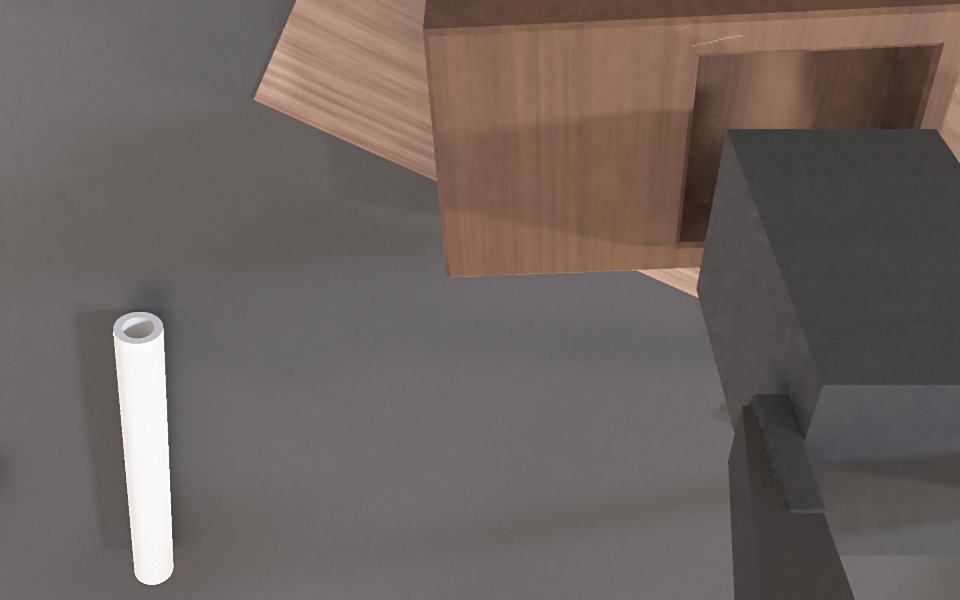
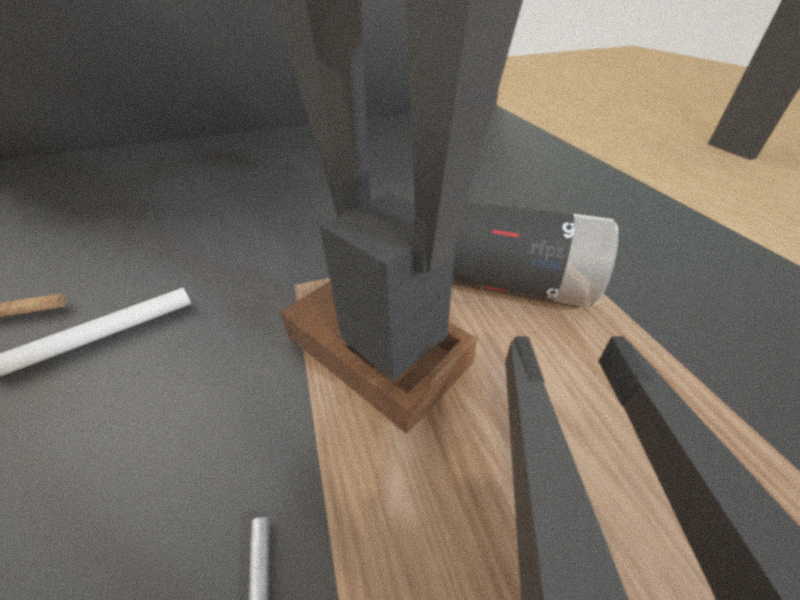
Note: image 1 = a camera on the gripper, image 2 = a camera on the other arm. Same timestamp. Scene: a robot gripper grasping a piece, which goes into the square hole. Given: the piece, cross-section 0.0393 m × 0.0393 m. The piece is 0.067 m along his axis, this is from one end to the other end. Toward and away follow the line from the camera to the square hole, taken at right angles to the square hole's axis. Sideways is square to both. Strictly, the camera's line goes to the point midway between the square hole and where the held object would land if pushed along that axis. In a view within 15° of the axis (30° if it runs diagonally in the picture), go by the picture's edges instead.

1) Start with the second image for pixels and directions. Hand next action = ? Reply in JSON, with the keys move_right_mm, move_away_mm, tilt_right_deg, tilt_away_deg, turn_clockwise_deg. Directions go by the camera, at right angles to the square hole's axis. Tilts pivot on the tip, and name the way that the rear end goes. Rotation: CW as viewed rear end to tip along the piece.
{"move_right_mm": 4.8, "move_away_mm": 5.5, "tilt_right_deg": 0, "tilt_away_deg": 0, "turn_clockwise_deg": -3}
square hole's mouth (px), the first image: [798, 154]
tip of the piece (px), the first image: [808, 214]
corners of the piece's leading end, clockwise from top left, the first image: [726, 128], [936, 128], [879, 289], [696, 289]
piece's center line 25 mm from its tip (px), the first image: [843, 294]
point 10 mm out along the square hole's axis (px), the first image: [811, 181]
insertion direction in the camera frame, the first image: [0.00, -0.65, 0.76]
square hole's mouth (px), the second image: [403, 342]
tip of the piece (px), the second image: [394, 336]
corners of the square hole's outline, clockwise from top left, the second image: [345, 346], [400, 304], [460, 339], [407, 391]
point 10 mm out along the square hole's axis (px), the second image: [402, 330]
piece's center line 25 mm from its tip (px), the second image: [392, 301]
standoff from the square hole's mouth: 11.0 mm
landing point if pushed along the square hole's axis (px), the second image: [394, 350]
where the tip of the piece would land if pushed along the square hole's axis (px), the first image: [794, 183]
